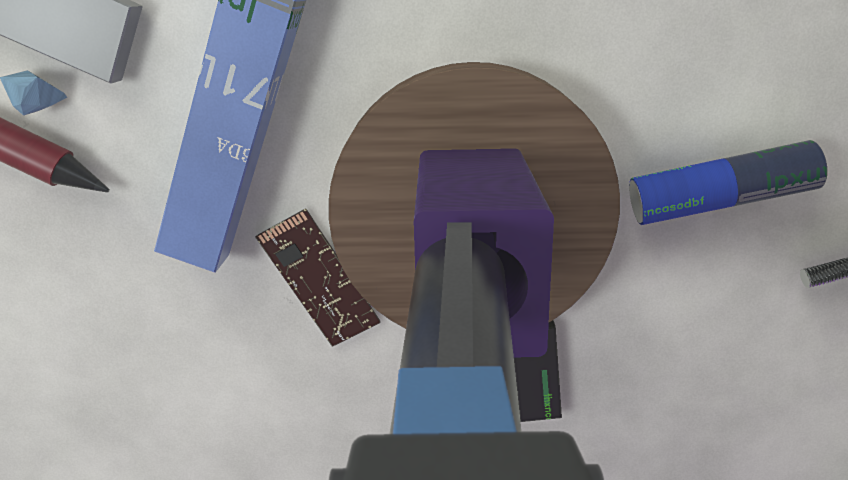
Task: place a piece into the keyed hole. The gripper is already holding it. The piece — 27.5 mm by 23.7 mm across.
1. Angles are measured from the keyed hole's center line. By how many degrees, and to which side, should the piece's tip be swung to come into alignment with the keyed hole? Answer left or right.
3 degrees, left

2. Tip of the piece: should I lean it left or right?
Left.

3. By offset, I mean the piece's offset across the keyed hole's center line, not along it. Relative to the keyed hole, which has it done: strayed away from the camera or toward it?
toward

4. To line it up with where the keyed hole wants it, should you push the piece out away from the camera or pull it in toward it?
Push out

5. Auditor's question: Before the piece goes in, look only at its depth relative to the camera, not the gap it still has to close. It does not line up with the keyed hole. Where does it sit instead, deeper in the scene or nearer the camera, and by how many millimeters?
Nearer the camera, 5 mm

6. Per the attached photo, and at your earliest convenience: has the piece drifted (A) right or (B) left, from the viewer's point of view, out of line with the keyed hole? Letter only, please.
B

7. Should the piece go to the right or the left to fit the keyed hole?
It should go to the right.

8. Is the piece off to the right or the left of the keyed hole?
It's off to the left.

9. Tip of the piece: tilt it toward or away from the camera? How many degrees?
Away, 4°

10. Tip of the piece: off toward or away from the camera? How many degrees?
Toward, 4°

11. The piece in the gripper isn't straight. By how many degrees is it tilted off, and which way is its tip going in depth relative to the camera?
4°, tip toward the camera
